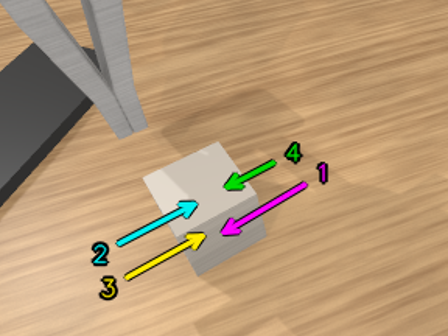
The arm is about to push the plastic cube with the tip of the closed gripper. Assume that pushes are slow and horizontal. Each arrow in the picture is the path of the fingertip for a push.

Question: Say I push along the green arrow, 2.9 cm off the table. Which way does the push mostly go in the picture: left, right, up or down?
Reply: left

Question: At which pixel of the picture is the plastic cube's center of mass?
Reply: [208, 208]

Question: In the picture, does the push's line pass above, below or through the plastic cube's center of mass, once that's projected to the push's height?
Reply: Through it

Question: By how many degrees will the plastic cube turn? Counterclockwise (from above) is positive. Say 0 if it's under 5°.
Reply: 0
